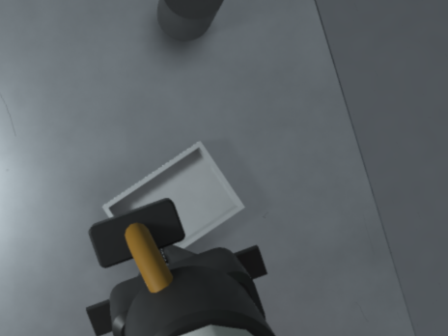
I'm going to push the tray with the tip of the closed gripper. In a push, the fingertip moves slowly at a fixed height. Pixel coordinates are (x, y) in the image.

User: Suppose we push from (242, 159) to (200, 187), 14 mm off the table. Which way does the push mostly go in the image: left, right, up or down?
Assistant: left

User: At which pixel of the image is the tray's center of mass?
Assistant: (172, 206)

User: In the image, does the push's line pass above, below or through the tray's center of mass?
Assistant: Through it

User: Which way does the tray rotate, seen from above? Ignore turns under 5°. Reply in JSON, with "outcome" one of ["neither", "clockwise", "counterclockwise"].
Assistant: {"outcome": "neither"}
